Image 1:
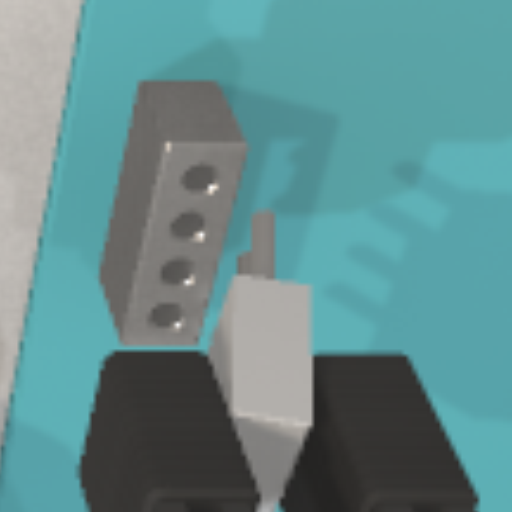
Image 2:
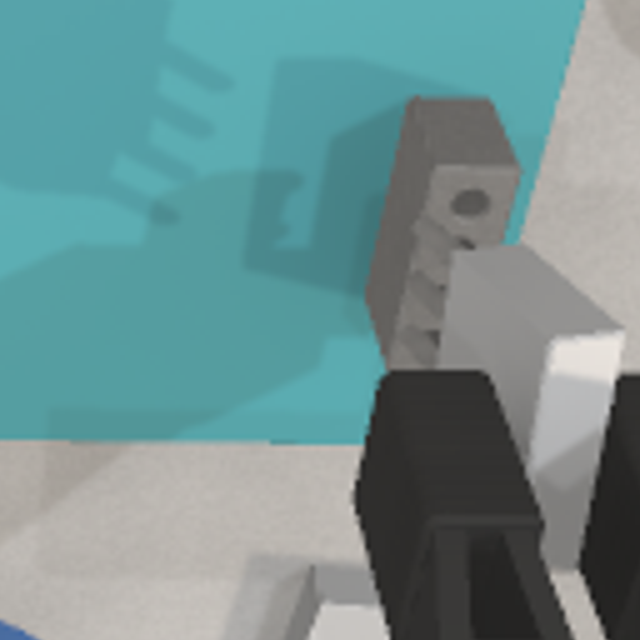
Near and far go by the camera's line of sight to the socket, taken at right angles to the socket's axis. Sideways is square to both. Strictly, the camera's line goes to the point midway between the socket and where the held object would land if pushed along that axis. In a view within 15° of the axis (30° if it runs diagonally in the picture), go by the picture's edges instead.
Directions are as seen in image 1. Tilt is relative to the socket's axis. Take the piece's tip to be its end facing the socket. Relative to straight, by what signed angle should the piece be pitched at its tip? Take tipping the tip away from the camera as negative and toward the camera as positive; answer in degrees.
-3°
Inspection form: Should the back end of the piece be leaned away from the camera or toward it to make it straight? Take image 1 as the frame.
The back end should be leaned 3° toward the camera.
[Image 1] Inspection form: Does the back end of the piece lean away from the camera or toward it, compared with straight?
The back end leans 3° away from the camera.
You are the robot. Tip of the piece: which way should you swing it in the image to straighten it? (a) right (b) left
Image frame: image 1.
b
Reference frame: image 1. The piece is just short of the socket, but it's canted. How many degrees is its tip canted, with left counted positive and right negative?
-16°
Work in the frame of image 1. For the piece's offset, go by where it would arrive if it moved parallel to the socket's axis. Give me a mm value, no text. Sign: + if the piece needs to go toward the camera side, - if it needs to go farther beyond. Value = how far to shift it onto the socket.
2
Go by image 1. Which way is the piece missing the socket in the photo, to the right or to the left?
It's missing it to the right.
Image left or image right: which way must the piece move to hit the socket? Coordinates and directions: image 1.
Image left
